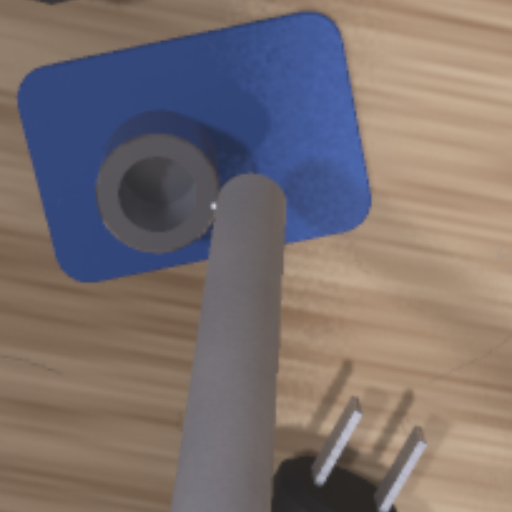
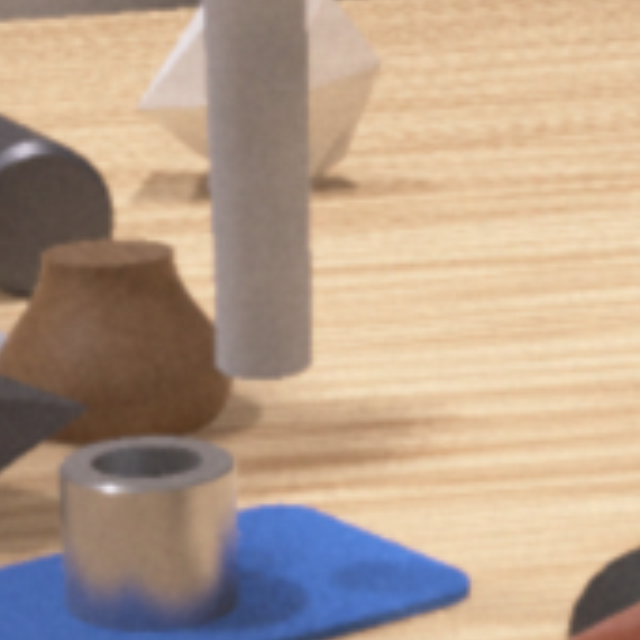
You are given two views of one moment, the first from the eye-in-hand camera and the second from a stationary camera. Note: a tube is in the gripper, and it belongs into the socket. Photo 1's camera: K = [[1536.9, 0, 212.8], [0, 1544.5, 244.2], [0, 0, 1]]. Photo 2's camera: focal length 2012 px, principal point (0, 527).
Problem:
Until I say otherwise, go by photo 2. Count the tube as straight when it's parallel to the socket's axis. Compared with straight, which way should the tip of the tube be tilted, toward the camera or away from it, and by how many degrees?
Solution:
Toward the camera, 8°
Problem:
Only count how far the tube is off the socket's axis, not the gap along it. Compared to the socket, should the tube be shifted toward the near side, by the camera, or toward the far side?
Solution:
Toward the near side, 6 mm.
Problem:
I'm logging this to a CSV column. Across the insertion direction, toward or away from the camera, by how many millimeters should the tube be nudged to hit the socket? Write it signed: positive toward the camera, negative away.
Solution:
6
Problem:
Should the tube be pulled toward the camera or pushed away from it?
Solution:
pulled
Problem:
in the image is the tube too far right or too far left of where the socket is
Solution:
too far right
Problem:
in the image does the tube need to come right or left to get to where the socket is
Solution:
left
